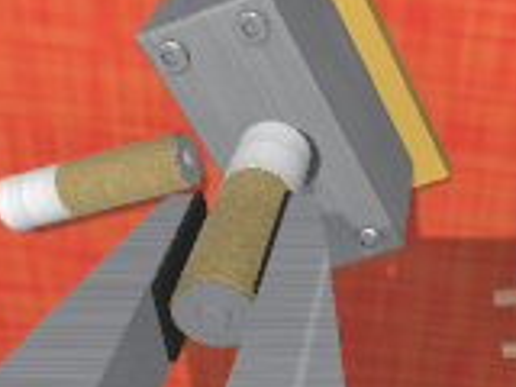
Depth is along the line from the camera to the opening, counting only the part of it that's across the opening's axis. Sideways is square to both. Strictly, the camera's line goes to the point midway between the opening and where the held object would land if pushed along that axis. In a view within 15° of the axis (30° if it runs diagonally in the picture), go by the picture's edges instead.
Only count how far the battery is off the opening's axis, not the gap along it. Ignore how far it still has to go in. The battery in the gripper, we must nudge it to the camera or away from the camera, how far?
Away from the camera, 2.8 mm.
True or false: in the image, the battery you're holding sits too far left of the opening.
True
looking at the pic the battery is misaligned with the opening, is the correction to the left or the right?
to the right
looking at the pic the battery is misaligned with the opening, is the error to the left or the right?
to the left
